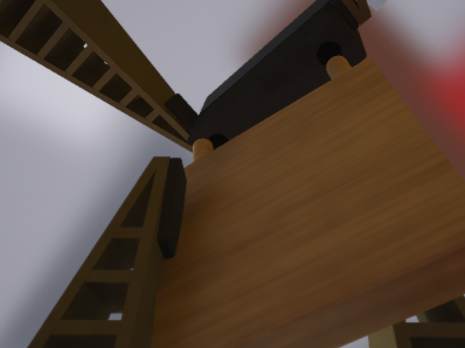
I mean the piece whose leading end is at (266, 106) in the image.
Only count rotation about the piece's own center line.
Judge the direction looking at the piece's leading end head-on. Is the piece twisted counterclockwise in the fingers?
no
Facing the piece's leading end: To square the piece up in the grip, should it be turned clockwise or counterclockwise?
counterclockwise
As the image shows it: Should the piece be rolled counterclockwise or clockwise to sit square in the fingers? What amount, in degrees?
clockwise, 32.0°
